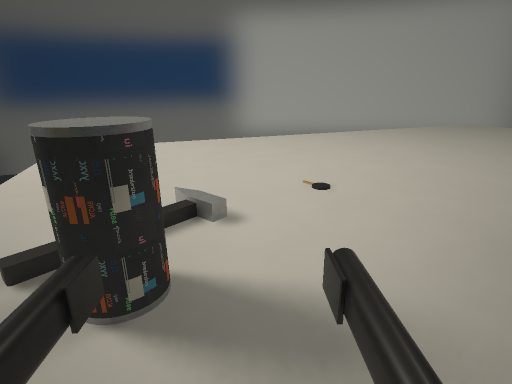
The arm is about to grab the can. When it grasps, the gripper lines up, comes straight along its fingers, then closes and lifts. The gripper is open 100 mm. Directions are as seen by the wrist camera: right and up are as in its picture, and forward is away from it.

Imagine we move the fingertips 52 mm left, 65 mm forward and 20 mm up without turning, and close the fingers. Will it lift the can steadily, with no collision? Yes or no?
No

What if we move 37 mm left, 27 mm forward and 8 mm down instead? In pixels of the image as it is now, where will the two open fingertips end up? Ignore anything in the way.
(56, 276) and (244, 271)

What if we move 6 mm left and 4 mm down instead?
(87, 284) and (309, 277)

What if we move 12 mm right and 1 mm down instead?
(127, 277) and (348, 270)

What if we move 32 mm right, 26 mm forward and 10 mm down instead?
(187, 280) and (372, 274)

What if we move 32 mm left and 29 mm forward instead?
(69, 260) and (253, 254)
